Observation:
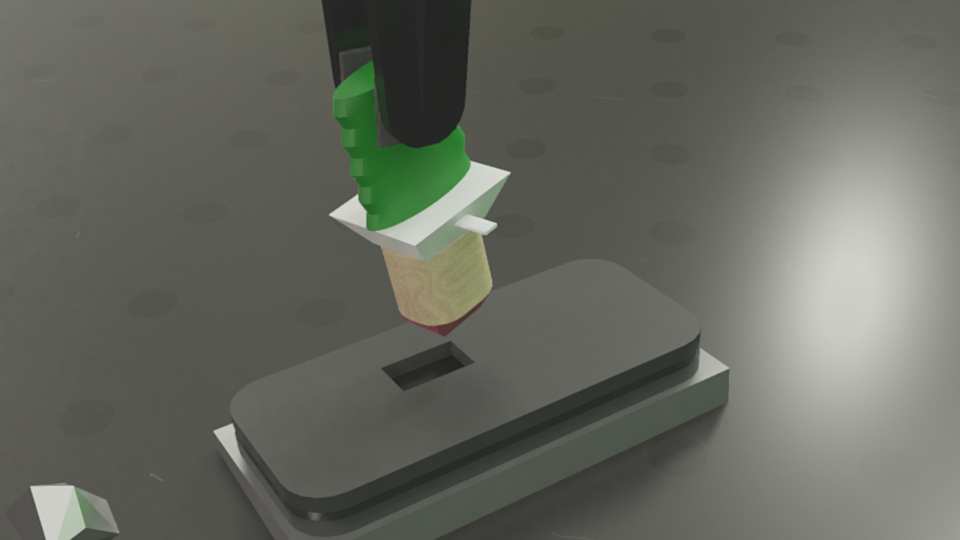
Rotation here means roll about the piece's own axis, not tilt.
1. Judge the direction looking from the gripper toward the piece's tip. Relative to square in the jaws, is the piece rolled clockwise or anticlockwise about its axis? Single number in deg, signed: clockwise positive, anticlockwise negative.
-17

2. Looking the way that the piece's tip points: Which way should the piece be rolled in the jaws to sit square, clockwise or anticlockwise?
clockwise

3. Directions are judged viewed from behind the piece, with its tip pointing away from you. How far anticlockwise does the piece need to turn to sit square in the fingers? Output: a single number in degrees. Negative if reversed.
-17
